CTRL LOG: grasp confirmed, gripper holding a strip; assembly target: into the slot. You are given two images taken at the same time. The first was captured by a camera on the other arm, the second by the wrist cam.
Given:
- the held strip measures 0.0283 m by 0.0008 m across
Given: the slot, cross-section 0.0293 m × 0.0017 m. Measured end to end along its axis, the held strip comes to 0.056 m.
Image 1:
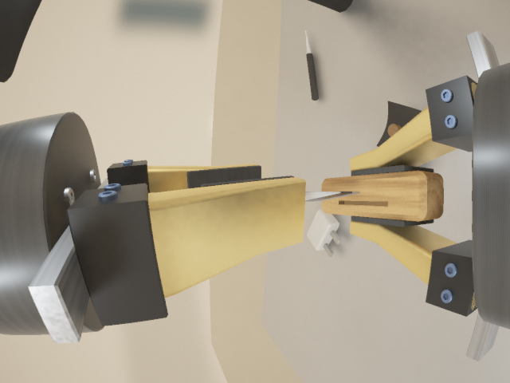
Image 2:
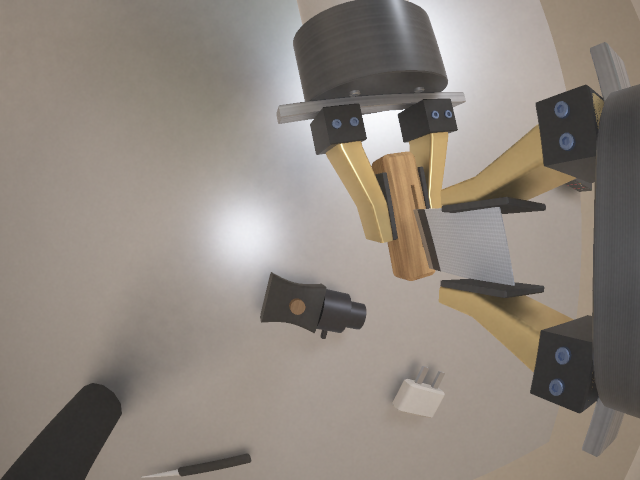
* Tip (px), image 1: (338, 196)
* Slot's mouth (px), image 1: (360, 203)
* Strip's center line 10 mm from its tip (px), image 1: (319, 197)
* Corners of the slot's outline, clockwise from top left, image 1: (338, 200), (387, 201), (387, 206), (338, 204)
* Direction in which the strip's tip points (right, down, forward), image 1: [0.94, 0.00, 0.34]
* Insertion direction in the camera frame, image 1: [0.93, 0.00, 0.37]
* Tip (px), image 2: (422, 239)
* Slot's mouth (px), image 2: (418, 216)
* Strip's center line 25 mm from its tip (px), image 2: (453, 243)
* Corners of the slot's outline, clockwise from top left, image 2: (411, 185), (414, 185), (426, 246), (423, 247)
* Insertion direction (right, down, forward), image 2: [-0.19, -0.04, 0.98]
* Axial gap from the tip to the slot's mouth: 3.6 mm
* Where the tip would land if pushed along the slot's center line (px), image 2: (418, 239)
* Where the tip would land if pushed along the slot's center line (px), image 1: (344, 196)

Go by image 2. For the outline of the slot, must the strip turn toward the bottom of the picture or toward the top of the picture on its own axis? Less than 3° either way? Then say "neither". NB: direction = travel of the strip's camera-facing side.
Up

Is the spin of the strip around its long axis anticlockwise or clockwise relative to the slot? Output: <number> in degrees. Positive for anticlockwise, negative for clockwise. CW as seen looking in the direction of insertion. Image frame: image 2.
7

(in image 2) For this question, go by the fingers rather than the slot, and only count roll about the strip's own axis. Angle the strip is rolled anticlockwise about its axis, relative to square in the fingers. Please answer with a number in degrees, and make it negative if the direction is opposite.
21

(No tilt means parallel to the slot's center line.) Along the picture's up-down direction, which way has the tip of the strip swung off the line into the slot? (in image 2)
Upward

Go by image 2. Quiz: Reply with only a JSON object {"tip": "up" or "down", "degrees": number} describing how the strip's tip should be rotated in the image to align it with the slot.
{"tip": "down", "degrees": 2}

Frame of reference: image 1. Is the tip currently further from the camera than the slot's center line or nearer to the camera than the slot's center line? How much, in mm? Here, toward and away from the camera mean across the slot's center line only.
10.4 mm further

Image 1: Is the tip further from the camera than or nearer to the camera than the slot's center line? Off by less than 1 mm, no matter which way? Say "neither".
Further
